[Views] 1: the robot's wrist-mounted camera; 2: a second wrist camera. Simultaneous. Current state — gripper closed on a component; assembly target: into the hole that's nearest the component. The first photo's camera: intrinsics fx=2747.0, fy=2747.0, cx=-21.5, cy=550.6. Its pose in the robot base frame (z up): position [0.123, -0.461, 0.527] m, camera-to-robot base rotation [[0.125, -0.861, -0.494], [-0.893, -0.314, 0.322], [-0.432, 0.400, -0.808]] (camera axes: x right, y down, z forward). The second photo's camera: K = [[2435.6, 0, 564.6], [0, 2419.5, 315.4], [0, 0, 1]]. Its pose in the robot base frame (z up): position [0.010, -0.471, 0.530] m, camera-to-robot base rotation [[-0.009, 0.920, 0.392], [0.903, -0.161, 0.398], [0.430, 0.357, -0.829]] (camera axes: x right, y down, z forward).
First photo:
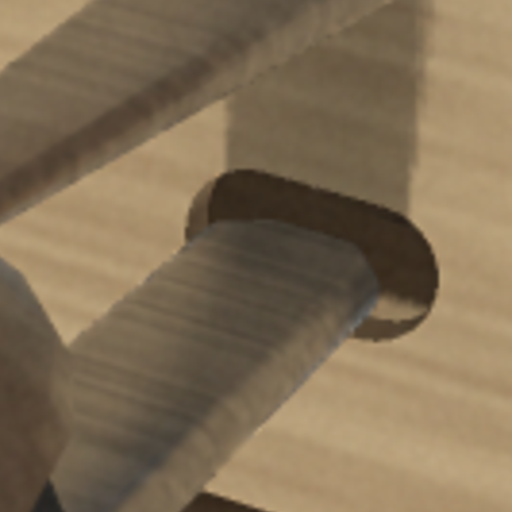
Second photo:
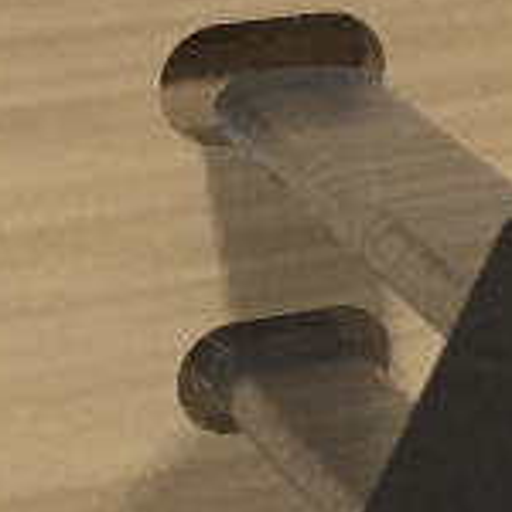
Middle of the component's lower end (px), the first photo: (310, 249)
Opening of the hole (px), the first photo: (309, 255)
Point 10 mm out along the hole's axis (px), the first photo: (250, 311)
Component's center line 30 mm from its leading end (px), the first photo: (110, 435)
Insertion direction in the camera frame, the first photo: [0.43, -0.40, 0.81]
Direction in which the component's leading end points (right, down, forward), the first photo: [0.43, -0.40, 0.81]
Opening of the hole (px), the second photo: (274, 78)
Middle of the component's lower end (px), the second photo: (275, 85)
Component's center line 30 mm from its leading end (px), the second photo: (449, 230)
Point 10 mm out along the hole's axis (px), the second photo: (326, 121)
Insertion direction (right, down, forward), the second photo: [-0.43, -0.36, 0.83]
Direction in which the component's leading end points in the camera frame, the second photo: [-0.43, -0.36, 0.83]
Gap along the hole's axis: 0.2 mm
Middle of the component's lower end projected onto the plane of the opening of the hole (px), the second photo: (274, 85)
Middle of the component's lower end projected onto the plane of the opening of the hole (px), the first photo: (311, 248)
